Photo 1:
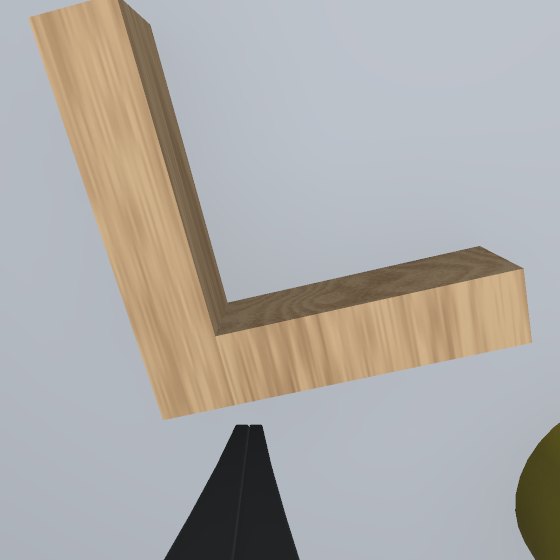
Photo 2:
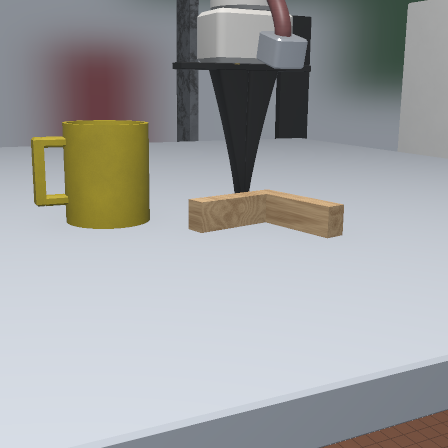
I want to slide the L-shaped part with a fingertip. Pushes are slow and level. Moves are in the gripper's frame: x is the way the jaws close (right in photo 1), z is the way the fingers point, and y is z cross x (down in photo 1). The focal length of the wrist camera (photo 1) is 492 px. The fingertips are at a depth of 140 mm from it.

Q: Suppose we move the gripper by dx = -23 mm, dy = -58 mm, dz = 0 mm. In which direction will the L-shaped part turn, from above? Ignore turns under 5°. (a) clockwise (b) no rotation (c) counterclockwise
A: a

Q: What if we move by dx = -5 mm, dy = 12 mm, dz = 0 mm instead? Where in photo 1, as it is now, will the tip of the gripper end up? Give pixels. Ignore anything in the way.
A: (232, 479)

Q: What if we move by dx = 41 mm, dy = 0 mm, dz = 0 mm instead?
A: (394, 444)

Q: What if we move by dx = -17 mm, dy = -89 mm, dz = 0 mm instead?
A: (172, 115)

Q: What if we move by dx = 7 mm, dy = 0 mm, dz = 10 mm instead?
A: (274, 425)
